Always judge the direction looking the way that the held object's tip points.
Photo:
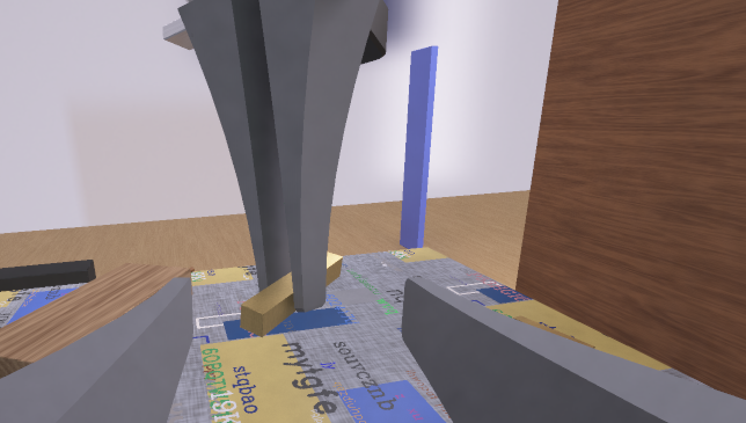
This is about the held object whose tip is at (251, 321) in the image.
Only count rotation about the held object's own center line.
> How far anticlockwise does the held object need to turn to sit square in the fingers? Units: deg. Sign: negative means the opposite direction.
-18.7
